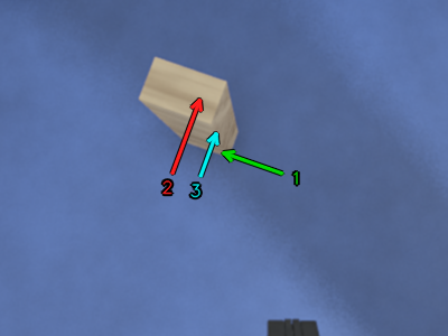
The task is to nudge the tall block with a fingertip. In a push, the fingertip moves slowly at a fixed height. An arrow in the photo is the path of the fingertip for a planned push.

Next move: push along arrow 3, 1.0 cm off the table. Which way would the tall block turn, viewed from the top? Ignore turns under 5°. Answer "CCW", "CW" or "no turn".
CCW
